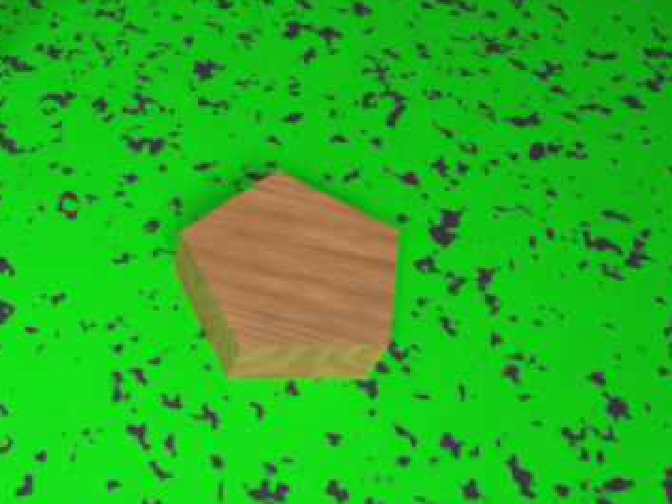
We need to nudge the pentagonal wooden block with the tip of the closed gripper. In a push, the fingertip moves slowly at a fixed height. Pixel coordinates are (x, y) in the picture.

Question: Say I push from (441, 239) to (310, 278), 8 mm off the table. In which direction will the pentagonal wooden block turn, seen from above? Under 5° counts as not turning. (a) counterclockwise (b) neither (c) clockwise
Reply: b
